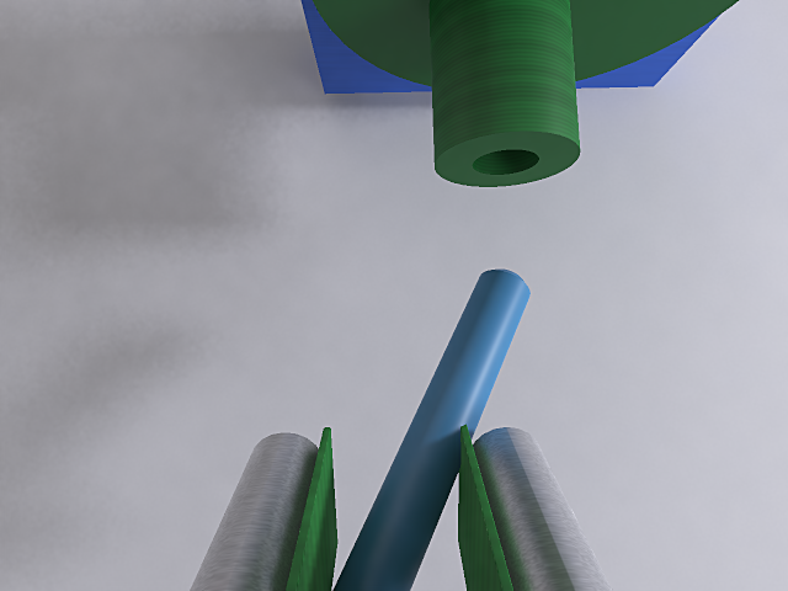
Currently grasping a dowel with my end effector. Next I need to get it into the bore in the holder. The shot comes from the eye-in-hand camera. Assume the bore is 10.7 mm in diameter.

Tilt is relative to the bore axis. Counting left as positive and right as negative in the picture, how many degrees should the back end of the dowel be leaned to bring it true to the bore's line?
-22°
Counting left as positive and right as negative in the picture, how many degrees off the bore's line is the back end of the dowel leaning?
22°
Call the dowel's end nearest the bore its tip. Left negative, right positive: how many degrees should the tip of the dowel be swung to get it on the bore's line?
-22°
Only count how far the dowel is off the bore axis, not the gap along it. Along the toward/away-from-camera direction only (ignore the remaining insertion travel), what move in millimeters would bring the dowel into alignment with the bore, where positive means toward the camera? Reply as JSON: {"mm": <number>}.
{"mm": 3}
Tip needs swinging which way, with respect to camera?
Toward the camera.
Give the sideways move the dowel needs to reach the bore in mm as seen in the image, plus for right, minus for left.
+1 mm
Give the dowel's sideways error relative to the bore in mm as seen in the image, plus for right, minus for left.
-1 mm
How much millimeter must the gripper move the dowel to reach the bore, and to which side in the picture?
1 mm to the right
